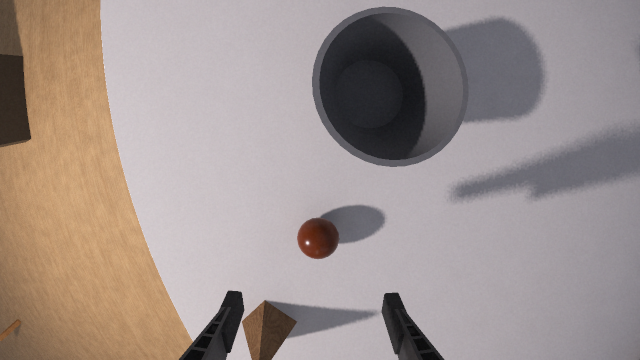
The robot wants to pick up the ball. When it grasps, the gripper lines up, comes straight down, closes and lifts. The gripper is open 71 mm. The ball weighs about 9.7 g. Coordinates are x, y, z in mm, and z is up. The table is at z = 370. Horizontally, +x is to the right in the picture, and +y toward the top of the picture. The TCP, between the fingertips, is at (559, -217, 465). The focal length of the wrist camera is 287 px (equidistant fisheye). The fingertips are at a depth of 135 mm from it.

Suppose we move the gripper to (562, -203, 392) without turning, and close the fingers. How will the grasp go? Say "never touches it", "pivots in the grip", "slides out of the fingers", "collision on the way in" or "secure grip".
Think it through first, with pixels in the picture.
Open fingertips: (267, 223) and (365, 225)
Their height above the table: 22 mm
Way in: clear.
The fingers overlap it by 7 mm from their tips.
They meet a corner or a slope.
That's too steep for friction to hold.
Answer: slides out of the fingers
